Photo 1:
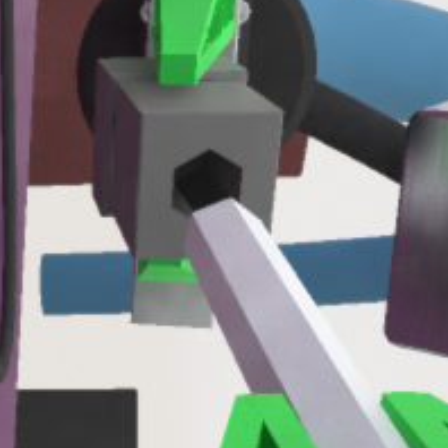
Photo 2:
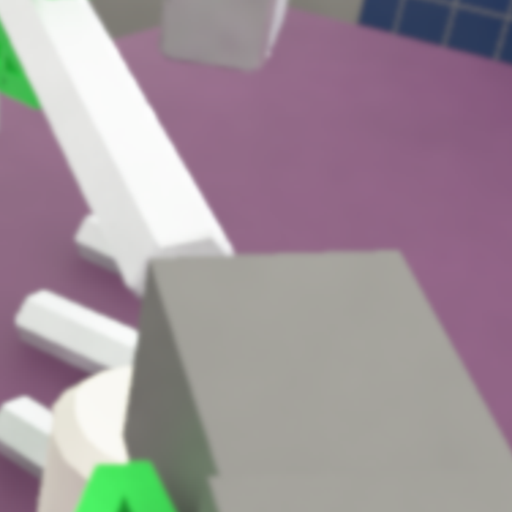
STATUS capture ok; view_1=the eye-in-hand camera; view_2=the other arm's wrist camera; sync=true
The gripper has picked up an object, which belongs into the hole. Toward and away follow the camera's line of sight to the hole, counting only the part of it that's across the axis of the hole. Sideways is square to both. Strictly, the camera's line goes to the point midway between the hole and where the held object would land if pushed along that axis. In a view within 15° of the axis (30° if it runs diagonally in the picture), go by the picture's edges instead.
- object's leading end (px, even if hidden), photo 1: [220, 234]
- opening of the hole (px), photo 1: [206, 187]
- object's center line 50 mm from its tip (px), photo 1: [316, 405]
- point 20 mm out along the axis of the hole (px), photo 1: [234, 221]
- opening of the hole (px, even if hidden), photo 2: [251, 345]
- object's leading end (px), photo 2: [185, 278]
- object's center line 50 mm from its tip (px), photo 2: [65, 51]
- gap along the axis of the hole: 11.3 mm
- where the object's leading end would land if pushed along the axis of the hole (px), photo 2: [208, 344]
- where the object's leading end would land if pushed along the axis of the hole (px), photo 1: [206, 214]

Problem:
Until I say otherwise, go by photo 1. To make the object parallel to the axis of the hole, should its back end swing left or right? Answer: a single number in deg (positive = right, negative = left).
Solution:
-1

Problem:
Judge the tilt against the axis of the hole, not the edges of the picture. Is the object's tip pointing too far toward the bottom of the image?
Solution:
No

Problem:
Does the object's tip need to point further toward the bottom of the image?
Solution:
Yes

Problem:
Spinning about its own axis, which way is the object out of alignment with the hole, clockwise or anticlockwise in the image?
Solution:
It's out clockwise.

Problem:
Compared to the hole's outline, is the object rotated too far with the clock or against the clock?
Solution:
with

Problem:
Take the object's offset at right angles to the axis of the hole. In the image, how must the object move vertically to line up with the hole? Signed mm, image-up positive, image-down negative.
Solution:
+4.1 mm

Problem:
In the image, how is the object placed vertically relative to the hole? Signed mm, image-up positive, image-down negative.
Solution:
-4.1 mm
